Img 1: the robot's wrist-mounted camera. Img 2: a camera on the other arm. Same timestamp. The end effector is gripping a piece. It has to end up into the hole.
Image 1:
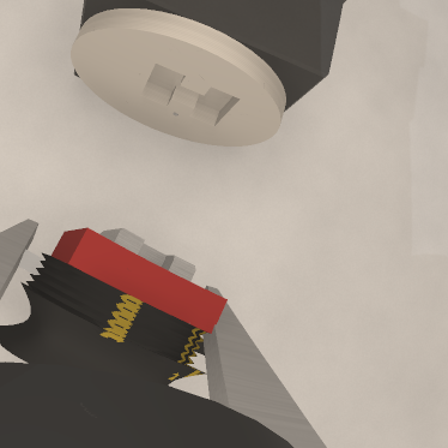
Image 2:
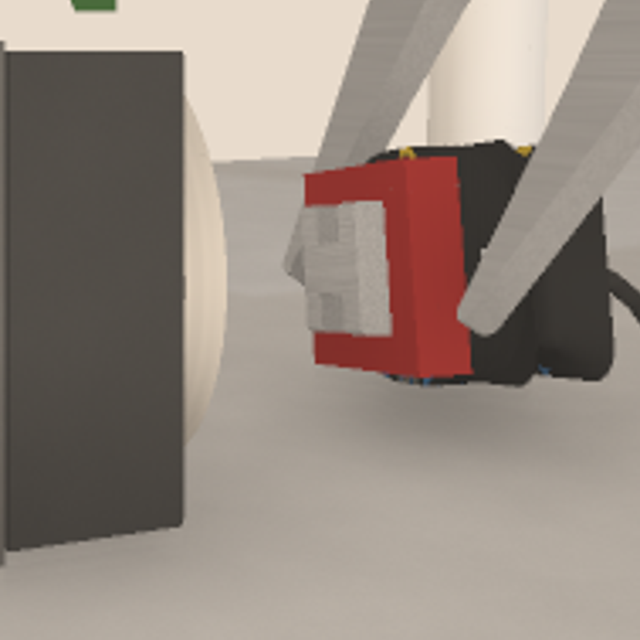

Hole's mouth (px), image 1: (187, 97)
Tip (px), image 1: (147, 247)
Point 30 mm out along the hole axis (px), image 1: (157, 177)
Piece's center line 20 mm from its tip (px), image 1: (120, 301)
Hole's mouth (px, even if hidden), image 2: (122, 233)
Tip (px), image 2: (329, 268)
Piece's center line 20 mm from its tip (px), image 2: (413, 265)
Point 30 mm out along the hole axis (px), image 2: (258, 225)
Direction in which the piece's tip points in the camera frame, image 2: [-0.95, 0.00, -0.30]
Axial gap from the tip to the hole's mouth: 50.7 mm
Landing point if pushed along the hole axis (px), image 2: (109, 284)
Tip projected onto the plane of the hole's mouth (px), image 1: (195, 114)
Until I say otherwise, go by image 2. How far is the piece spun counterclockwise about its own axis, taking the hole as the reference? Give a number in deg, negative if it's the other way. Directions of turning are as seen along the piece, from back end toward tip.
-9
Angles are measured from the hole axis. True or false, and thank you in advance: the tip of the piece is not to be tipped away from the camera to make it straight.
True
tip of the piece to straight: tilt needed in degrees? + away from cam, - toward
-6°
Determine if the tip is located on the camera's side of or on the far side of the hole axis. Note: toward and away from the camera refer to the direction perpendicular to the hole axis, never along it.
Far side
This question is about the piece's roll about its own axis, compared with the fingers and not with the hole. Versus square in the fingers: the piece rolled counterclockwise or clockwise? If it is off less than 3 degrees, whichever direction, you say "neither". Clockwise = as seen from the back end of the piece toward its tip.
Clockwise
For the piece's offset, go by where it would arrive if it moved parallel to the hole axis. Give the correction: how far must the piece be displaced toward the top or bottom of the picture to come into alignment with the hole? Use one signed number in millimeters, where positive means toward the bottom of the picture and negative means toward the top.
-9.7 mm
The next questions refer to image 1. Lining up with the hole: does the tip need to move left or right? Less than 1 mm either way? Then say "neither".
Left
